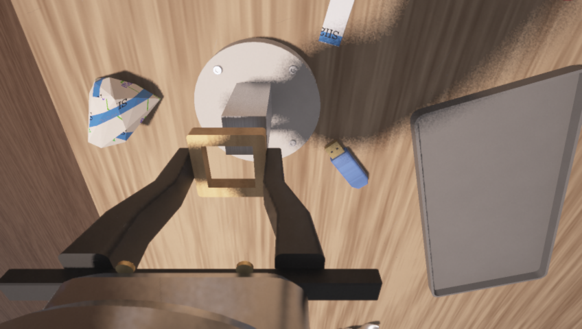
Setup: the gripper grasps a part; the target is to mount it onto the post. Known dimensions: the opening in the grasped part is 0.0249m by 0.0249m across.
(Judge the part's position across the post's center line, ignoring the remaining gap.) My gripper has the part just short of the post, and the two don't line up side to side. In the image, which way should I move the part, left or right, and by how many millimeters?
Right, 3.4 mm
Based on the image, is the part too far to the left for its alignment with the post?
Yes
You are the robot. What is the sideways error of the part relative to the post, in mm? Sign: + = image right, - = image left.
-3.4 mm
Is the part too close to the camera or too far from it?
Too far
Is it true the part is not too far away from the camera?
No
